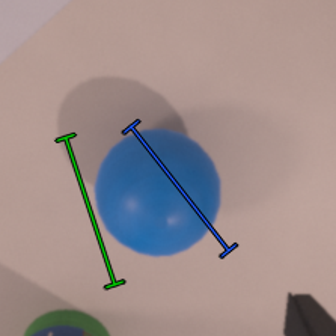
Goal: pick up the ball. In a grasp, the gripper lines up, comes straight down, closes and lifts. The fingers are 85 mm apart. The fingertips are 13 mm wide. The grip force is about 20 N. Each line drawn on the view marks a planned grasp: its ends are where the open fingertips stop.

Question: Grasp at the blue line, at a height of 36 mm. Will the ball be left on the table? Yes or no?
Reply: No
